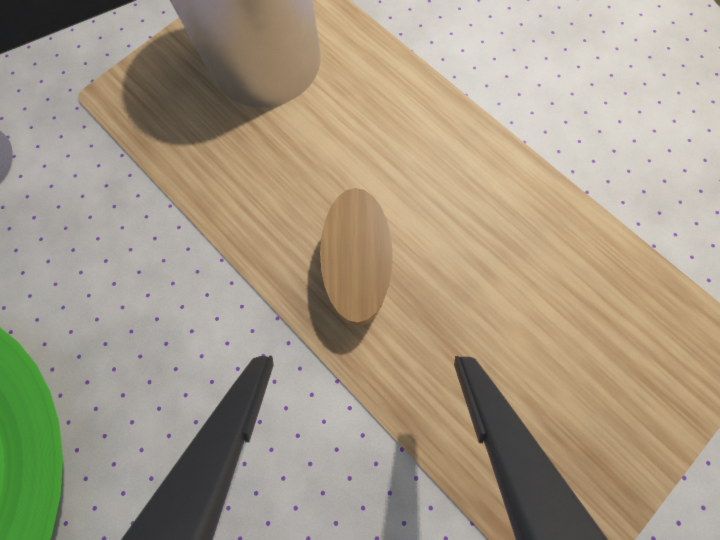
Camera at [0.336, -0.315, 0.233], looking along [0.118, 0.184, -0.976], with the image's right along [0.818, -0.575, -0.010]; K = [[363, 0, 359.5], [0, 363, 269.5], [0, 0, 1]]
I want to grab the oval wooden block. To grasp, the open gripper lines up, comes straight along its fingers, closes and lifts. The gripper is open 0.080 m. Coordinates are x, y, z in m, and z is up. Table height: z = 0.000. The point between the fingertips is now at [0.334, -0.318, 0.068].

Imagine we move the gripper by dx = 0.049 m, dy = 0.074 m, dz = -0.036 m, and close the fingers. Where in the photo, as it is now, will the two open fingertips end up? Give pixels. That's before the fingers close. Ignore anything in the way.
[290, 204] and [425, 203]

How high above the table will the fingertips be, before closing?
0.032 m

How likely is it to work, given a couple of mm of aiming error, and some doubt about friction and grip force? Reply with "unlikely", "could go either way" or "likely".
could go either way
